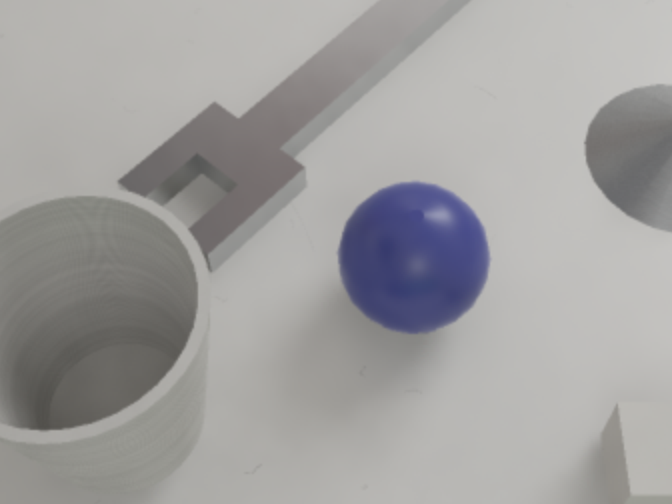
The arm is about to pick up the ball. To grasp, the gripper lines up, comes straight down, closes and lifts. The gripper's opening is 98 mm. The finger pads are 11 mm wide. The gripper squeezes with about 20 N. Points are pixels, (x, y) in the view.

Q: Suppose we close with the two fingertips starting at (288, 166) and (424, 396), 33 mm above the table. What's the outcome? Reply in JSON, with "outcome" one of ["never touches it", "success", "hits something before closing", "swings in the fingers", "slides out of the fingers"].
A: {"outcome": "slides out of the fingers"}
